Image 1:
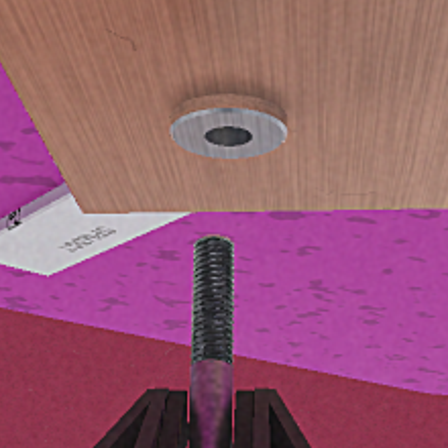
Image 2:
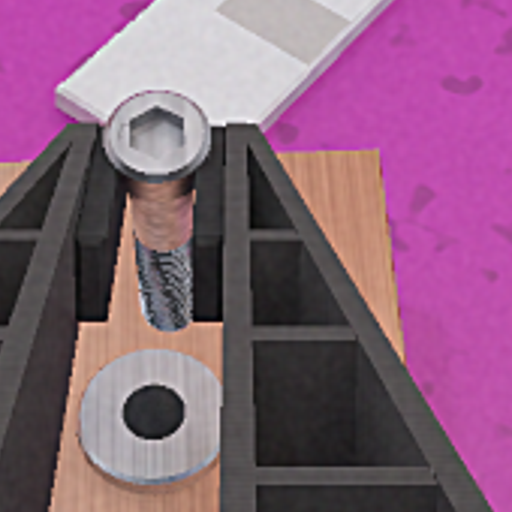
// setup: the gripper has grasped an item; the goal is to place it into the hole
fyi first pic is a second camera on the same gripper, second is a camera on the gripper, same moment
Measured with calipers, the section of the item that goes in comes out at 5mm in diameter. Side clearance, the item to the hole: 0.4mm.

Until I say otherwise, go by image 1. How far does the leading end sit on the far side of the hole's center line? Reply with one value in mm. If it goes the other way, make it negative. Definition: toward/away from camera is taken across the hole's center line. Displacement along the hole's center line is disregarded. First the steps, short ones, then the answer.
Image 1: leading end at [214, 244], hole at [228, 136]
Image 2: leading end at [169, 307], hole at [153, 411]
Let g be the gap along the axis, d the offset away from image 1's camera, and s the offset to the right in image 1
s ≈ -1.6 mm
In image 1 it looks 12.7 mm out along the axis: 0.91 g + 0.41 d = 12.7
In image 2 it looks 8.7 mm out along the axis: 0.51 g + 0.85 d + 0.11 s = 8.7
Solving: g = 12.7 mm, d = 2.8 mm
So: 2.8

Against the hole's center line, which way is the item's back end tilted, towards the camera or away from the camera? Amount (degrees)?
towards, 10°

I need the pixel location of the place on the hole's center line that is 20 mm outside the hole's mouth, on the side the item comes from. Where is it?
[227, 297]

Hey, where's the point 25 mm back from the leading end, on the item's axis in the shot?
[210, 443]

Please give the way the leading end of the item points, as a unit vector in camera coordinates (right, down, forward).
[0.00, -0.91, 0.41]

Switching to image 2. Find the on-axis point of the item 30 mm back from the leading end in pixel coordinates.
[157, 135]

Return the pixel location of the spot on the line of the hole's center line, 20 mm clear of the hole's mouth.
[145, 285]

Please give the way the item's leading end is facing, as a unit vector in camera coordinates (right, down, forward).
[0.00, 0.54, 0.84]

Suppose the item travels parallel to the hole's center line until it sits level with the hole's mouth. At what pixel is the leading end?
[173, 384]

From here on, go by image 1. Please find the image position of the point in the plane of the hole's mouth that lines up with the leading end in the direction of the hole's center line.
[215, 146]
